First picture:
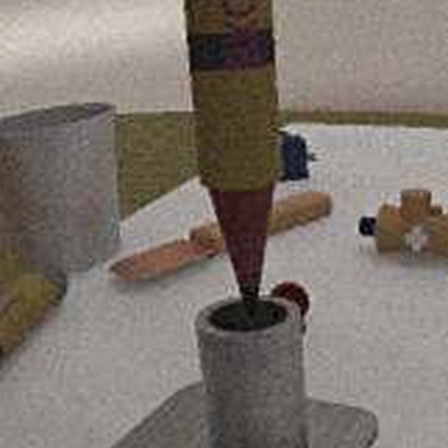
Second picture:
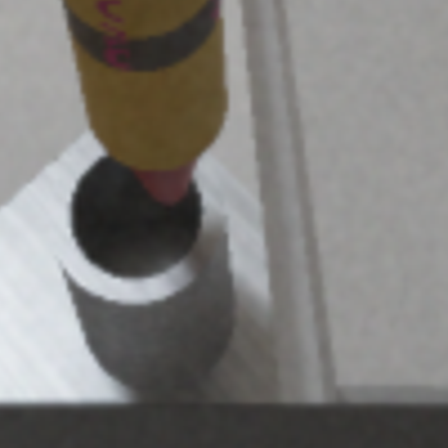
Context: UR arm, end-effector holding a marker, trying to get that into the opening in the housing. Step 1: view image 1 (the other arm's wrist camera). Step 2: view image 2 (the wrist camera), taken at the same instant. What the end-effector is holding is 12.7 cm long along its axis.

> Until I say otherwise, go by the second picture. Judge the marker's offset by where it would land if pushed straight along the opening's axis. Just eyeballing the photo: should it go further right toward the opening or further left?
It should go further left.
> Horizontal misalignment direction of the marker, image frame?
right
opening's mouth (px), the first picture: [247, 315]
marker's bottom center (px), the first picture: [251, 315]
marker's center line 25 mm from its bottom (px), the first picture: [243, 214]
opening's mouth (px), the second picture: [135, 210]
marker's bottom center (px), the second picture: [171, 208]
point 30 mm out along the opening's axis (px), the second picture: [114, 116]
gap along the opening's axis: 2 mm
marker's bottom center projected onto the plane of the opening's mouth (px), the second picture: [172, 214]
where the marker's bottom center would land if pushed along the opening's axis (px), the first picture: [252, 323]
